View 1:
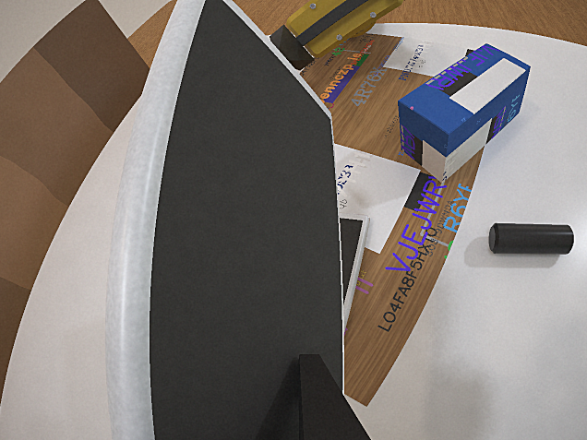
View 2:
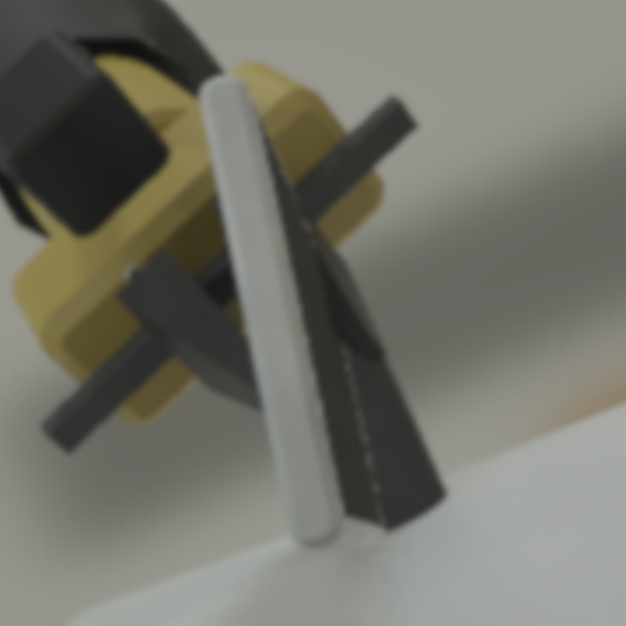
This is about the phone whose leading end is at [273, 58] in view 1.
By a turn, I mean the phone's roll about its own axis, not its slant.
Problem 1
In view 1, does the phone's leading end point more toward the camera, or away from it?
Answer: away
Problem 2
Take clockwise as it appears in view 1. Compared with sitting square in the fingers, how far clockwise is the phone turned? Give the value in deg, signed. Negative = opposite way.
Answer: -31
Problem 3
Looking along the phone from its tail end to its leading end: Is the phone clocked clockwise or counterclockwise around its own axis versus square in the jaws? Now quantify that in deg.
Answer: counterclockwise, 31°
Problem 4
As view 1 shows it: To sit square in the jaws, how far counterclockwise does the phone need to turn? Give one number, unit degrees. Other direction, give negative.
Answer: -31
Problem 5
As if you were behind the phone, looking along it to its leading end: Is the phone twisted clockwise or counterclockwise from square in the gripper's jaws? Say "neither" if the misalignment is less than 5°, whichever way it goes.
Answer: counterclockwise
